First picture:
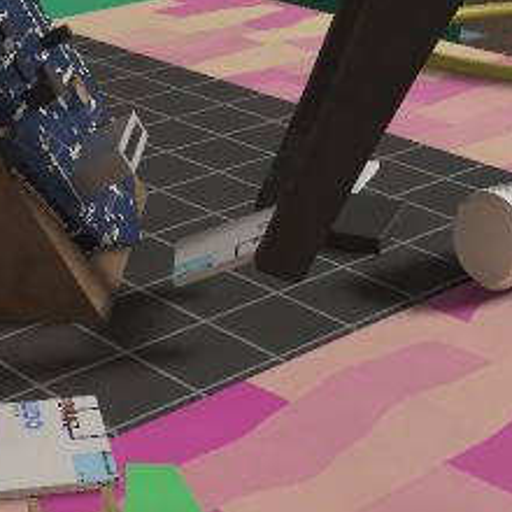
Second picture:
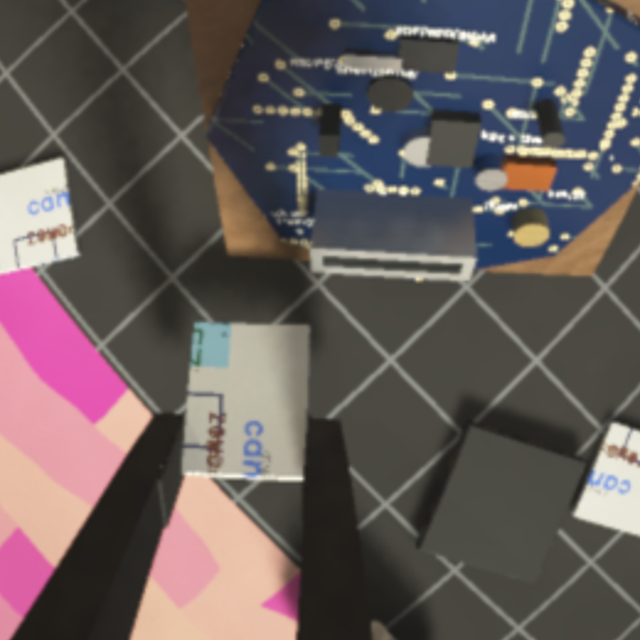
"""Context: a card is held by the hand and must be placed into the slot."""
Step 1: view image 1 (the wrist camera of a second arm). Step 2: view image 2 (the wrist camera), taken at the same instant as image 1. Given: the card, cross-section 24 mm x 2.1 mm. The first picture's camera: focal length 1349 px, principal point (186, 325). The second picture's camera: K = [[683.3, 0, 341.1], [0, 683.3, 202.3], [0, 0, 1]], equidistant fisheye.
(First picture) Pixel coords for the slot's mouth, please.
(133, 141)

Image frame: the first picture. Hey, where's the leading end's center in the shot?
(175, 263)

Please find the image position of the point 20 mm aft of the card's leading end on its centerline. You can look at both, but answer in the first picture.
(256, 235)

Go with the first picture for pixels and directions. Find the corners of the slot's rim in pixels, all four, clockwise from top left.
(136, 119), (143, 130), (130, 164), (123, 152)

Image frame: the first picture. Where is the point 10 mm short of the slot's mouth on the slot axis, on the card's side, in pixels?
(168, 122)

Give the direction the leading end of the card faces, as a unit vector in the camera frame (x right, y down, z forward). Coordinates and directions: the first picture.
[-0.93, 0.32, 0.19]

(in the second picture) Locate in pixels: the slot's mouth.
(392, 265)

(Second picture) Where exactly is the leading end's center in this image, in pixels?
(252, 325)

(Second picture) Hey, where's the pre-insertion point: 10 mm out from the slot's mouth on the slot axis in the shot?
(391, 313)

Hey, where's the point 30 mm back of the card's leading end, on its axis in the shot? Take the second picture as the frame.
(243, 467)

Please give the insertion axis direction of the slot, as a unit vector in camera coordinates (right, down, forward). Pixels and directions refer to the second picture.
[0.06, -0.77, 0.64]

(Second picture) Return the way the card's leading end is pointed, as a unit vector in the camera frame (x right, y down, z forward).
[0.01, -0.85, 0.52]

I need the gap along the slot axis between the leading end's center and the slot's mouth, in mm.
0.9 mm

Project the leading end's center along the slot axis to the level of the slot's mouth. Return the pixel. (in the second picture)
(252, 321)

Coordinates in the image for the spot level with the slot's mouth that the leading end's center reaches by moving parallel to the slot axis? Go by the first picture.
(172, 265)

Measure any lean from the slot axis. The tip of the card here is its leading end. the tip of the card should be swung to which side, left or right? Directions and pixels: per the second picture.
right

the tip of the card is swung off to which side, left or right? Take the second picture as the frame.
left

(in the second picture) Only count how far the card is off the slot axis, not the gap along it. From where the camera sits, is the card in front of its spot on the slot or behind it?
behind

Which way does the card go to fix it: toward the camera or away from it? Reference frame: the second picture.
Toward the camera, 25.6 mm.

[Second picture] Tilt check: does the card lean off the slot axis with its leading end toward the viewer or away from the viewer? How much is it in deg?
toward, 8.1°

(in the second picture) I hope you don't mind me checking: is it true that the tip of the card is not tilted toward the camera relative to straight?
No

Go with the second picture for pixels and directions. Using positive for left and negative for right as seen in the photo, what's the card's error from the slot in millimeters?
+25.8 mm

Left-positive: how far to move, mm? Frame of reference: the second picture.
-25.8 mm

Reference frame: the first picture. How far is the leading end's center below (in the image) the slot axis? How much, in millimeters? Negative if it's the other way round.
30.5

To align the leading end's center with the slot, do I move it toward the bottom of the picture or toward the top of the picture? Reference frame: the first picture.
up
